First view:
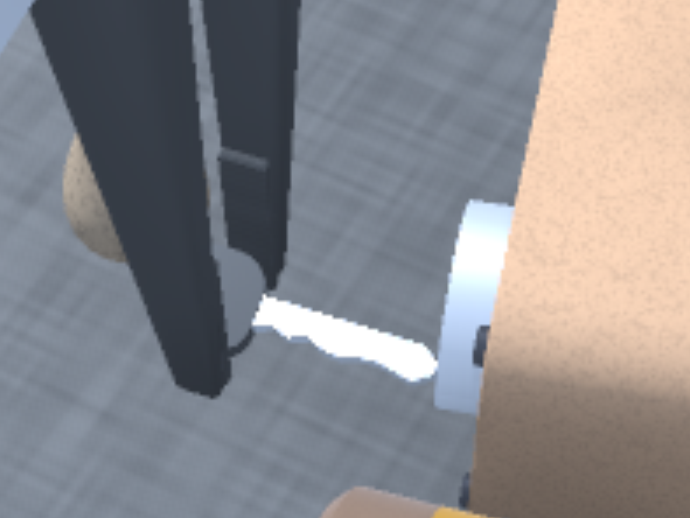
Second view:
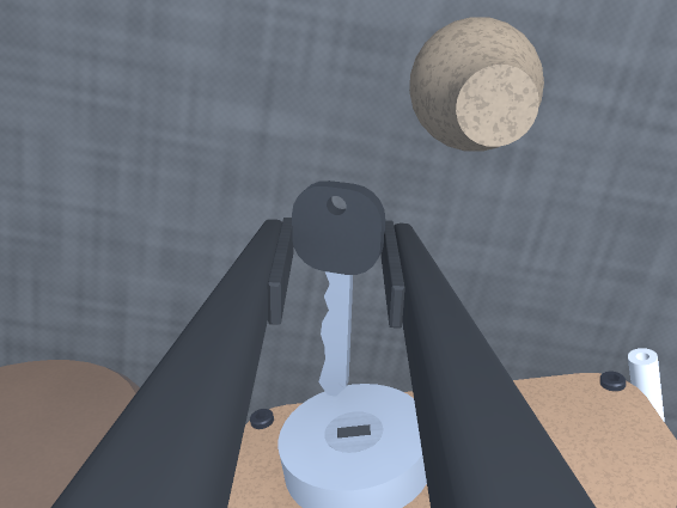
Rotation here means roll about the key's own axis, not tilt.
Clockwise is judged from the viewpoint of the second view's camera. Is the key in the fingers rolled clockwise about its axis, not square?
yes
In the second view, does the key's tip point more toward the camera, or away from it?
away
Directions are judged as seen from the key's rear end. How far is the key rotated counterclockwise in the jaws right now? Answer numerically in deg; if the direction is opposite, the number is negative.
-16
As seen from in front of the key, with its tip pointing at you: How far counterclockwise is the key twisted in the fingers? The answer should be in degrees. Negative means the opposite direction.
16
